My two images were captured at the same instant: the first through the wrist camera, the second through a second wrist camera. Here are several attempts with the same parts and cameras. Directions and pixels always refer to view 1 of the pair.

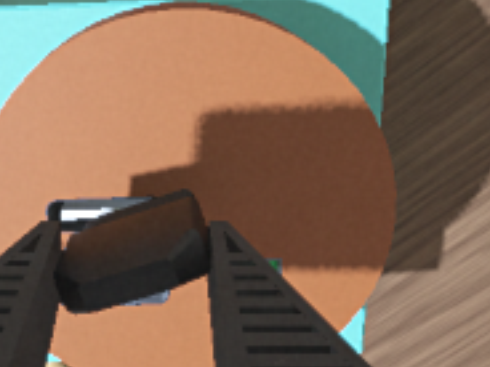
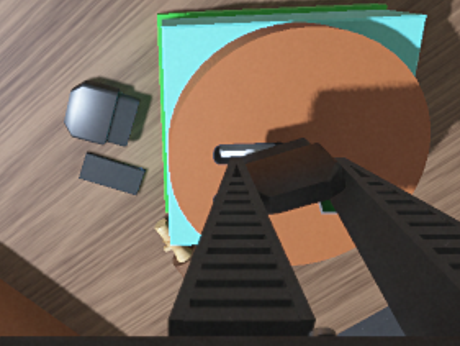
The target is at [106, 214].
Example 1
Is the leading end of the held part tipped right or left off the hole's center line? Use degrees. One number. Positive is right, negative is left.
+2

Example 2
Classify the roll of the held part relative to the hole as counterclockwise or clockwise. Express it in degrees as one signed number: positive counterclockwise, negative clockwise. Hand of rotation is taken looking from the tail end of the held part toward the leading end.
+17

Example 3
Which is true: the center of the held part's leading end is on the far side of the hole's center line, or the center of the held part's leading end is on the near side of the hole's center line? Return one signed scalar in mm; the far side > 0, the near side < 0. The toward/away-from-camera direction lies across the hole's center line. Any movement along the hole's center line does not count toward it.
-1.7
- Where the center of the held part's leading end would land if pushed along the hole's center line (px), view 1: [141, 214]

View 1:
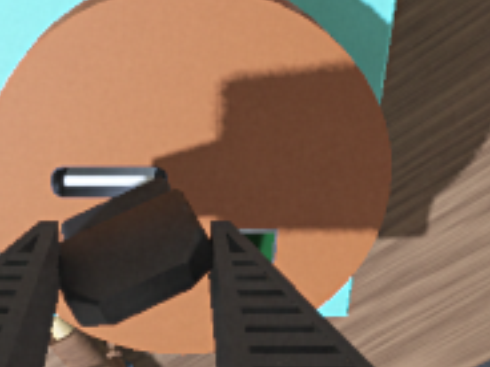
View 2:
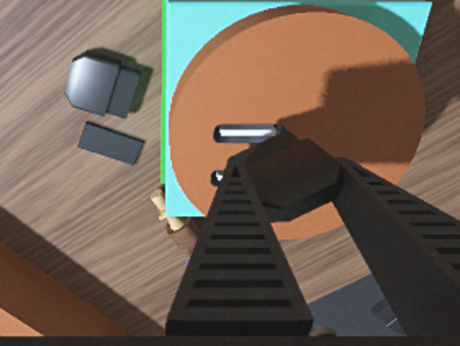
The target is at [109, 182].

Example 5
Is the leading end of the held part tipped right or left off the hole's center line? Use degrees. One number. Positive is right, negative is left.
-13

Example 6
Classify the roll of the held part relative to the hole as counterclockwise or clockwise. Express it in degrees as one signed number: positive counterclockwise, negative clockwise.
+21

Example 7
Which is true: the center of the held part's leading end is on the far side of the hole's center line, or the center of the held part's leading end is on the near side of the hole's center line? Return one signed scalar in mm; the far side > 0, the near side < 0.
+2.4
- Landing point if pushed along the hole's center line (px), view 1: [119, 192]

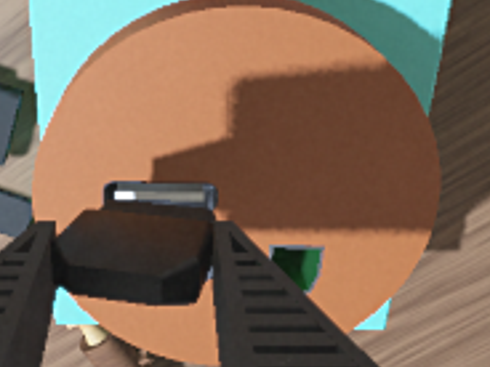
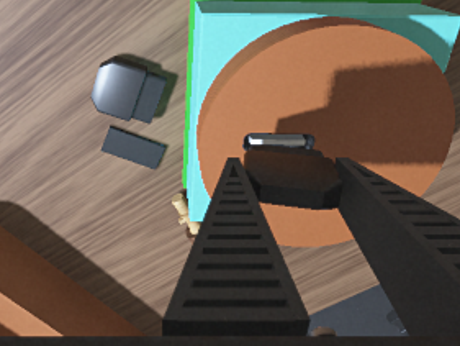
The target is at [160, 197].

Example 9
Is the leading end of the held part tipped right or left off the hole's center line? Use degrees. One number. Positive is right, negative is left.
+13

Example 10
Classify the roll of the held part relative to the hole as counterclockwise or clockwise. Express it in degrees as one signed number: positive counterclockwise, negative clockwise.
+1

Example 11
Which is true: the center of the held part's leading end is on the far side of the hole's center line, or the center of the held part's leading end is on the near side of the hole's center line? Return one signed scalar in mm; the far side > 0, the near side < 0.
+0.3
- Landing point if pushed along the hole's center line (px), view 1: [160, 198]

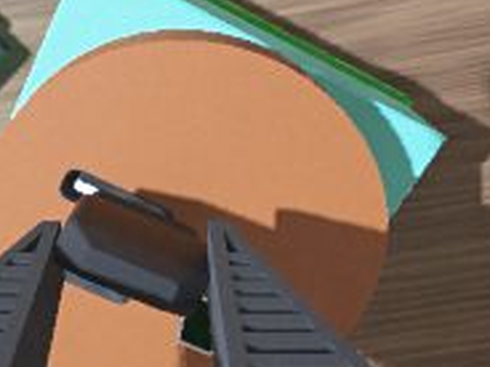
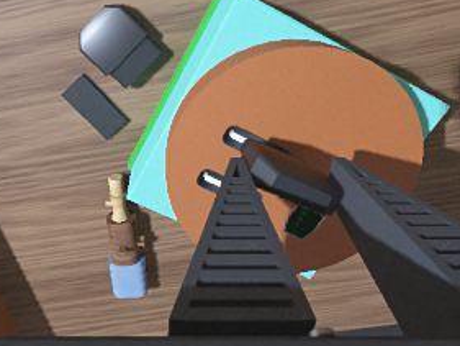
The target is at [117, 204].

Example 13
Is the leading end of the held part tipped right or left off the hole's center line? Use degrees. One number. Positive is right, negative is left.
+3

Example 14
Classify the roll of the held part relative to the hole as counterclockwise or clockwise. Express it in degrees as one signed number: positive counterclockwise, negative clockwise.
+4

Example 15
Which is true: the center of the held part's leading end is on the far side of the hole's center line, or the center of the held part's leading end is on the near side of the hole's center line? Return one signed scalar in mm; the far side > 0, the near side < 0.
+2.1
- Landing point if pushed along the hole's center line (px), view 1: [142, 216]

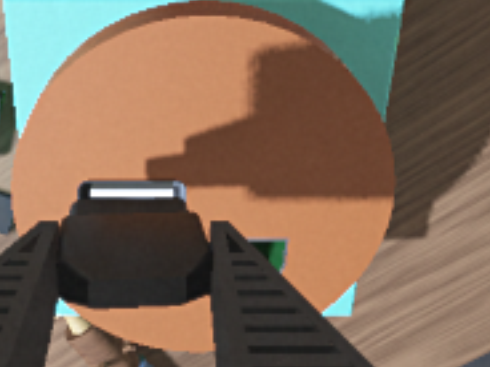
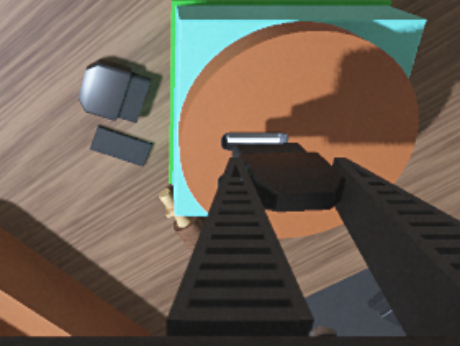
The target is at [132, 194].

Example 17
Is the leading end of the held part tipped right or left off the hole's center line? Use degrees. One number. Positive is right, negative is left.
-5

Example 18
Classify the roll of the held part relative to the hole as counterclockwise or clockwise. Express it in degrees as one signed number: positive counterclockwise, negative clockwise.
-1

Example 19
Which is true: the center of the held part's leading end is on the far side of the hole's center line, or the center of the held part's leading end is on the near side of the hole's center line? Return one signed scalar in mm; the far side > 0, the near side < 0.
-5.5
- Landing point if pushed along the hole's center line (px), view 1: [132, 177]
